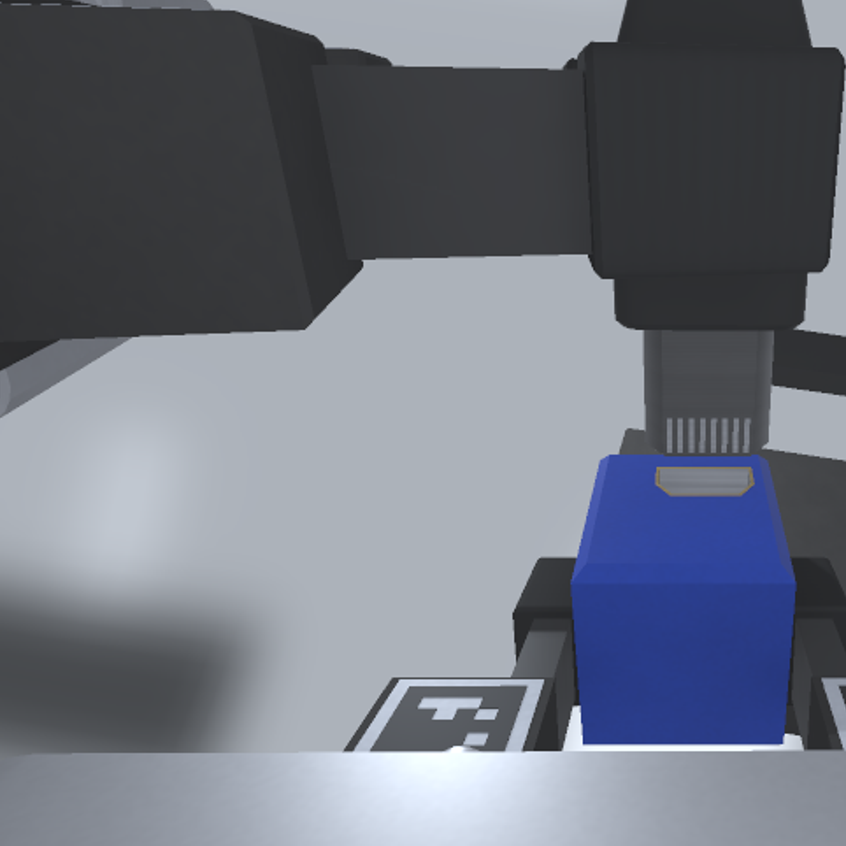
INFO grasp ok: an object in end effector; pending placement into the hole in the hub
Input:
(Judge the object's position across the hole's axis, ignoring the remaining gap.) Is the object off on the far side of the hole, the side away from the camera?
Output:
No
